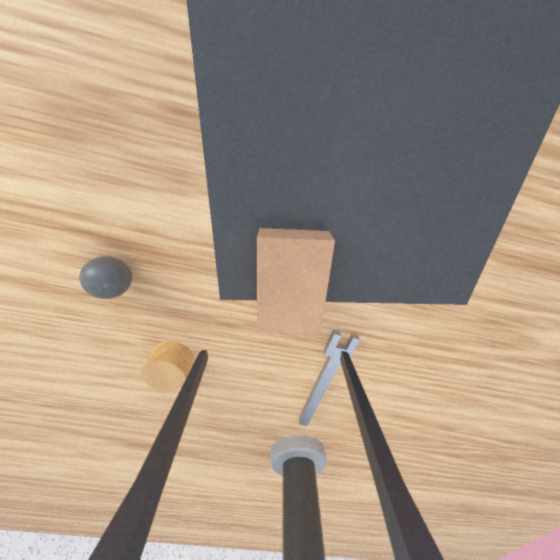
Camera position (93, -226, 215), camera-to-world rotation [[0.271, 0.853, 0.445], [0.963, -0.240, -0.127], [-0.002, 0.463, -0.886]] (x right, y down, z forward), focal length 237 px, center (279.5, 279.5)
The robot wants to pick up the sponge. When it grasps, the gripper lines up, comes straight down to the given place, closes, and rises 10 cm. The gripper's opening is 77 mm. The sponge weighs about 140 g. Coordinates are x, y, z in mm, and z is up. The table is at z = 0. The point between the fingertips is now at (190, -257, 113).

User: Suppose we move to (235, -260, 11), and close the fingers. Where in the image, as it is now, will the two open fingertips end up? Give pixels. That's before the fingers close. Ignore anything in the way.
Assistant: (248, 312) and (322, 313)

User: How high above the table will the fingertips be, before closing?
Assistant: 11 mm

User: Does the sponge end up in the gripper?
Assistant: Yes

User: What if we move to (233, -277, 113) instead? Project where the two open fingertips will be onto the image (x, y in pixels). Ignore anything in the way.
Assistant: (206, 405) and (320, 406)

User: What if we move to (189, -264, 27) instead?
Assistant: (226, 284) and (311, 285)

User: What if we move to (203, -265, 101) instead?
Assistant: (210, 356) and (327, 357)

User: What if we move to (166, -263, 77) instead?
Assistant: (200, 289) and (314, 290)
